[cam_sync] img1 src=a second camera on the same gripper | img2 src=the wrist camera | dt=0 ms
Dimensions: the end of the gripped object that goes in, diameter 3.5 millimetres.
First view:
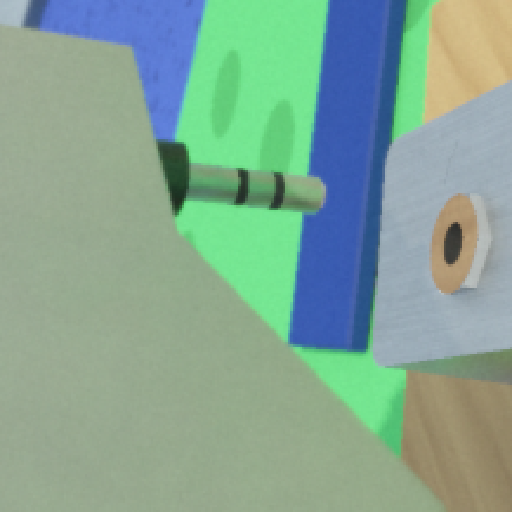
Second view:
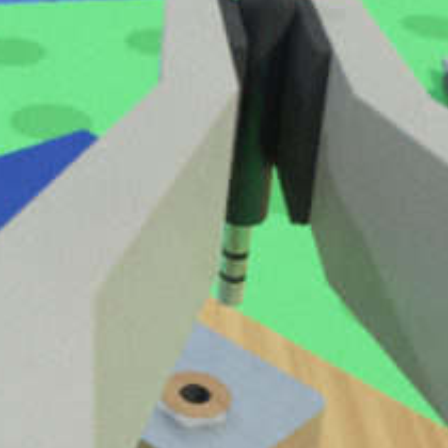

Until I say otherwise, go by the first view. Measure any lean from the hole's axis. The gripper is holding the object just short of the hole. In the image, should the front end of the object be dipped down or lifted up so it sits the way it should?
down
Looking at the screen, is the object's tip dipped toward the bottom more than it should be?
No
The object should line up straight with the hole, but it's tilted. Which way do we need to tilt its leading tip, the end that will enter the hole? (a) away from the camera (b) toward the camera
b
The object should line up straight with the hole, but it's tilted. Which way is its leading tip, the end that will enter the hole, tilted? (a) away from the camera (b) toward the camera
a
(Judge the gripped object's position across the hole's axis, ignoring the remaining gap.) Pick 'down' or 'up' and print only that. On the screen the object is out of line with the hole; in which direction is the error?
up
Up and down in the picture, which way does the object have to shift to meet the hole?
Down
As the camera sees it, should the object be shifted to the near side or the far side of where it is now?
the far side
